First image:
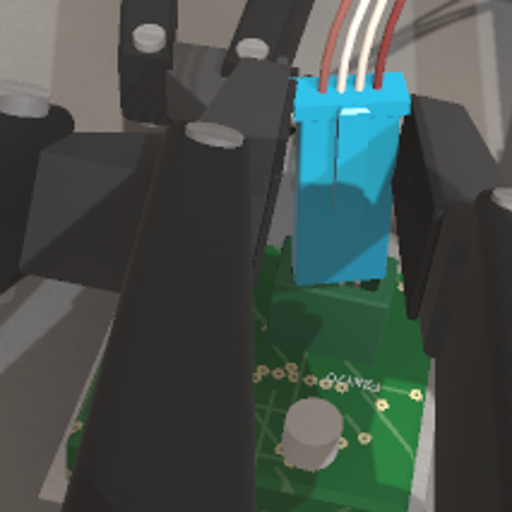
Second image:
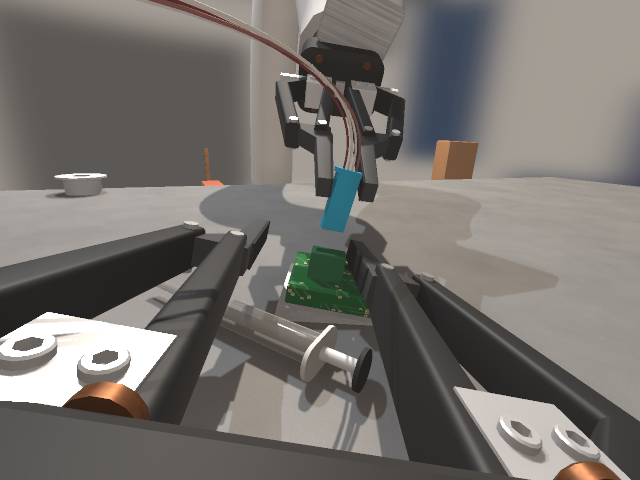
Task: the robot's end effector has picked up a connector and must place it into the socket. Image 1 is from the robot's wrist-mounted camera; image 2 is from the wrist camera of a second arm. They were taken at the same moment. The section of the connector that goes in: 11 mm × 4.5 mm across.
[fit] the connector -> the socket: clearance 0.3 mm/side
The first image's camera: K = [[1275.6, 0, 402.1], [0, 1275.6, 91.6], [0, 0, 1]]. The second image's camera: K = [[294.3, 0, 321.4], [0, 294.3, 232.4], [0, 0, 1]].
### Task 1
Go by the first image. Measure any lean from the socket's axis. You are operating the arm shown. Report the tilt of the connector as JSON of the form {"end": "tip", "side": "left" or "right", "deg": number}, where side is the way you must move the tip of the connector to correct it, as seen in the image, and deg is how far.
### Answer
{"end": "tip", "side": "left", "deg": 5}
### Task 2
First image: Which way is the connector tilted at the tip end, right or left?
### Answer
Right
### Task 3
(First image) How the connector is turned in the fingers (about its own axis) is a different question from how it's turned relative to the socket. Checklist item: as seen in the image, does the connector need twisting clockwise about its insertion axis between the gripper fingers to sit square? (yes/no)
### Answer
Yes
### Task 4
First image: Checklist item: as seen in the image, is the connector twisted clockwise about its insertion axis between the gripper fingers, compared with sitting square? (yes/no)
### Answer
No
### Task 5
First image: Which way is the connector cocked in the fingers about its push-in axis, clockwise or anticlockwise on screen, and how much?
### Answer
anticlockwise, 14°
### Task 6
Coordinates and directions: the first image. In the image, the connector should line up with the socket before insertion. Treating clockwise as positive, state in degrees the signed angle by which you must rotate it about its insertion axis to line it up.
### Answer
+19°
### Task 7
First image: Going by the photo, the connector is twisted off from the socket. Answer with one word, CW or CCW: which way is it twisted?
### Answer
CCW
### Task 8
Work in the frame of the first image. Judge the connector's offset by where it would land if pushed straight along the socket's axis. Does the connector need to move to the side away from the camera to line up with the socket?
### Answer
Yes
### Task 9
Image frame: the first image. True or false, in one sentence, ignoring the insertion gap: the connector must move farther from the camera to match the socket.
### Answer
True, it must move farther from the camera.
